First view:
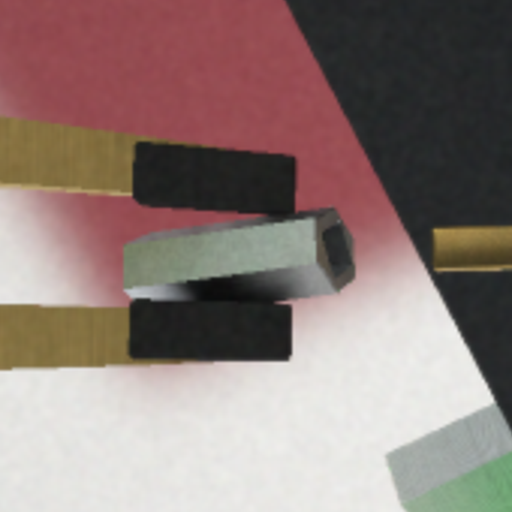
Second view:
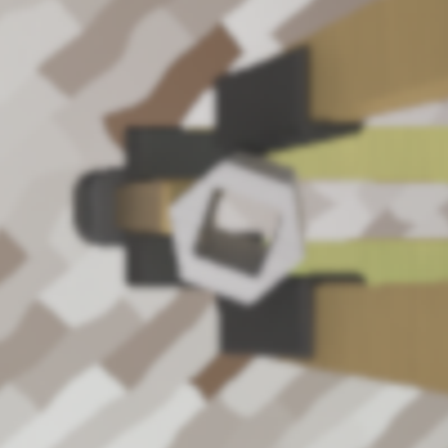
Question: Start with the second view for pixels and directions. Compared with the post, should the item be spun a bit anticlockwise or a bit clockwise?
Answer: anticlockwise

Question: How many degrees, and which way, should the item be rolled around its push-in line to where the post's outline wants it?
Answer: 19° counterclockwise.

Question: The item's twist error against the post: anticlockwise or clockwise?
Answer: The twist error is clockwise.

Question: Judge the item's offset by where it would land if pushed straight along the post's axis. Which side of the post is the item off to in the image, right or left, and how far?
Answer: Right, 4.2 mm

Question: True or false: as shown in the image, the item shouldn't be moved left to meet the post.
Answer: False

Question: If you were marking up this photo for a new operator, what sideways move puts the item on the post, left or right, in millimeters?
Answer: Left, 4.2 mm

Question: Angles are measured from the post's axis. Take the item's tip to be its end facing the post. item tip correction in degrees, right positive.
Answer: -16

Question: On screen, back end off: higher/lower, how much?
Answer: Lower, 5°
